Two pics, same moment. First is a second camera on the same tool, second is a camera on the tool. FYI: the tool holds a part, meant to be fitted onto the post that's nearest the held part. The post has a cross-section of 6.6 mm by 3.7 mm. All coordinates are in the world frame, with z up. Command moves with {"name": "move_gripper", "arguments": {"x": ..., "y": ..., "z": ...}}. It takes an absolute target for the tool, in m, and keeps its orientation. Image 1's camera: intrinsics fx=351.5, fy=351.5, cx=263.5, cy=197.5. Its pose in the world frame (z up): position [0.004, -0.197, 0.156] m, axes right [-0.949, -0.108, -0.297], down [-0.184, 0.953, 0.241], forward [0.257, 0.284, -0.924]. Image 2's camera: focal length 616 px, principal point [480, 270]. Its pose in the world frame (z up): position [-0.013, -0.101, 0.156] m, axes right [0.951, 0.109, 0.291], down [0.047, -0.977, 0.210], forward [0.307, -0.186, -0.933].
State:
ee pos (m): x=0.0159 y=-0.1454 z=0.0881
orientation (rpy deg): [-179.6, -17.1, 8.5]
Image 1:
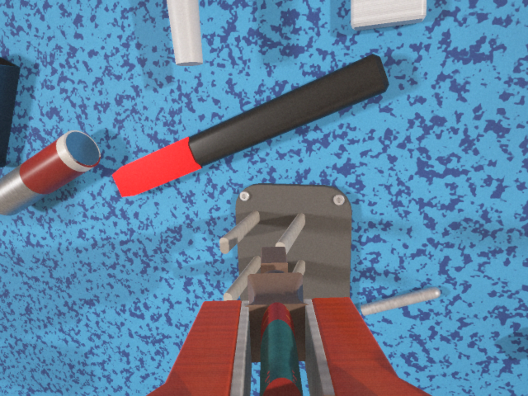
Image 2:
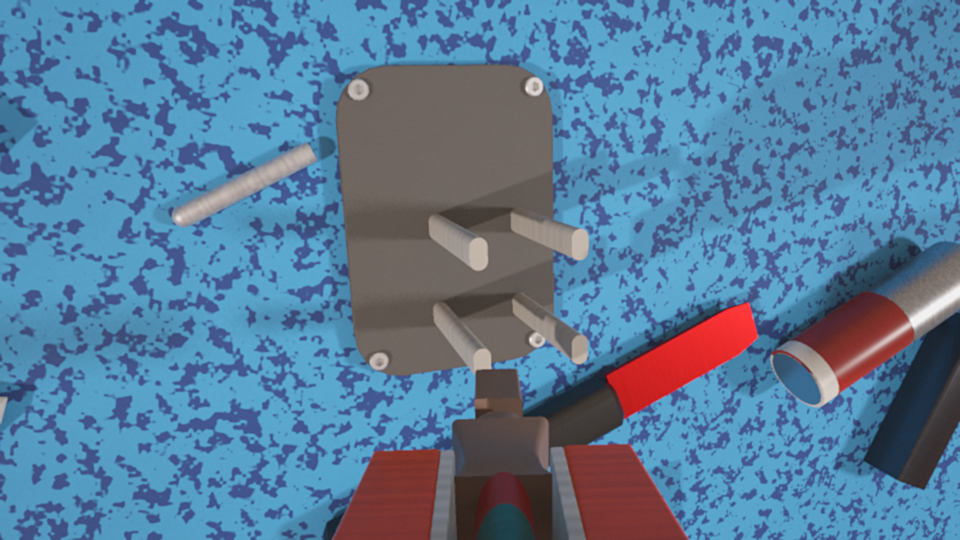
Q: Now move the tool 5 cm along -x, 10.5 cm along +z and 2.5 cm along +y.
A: {"name": "move_gripper", "arguments": {"x": -0.0341, "y": -0.1204, "z": 0.1931}}
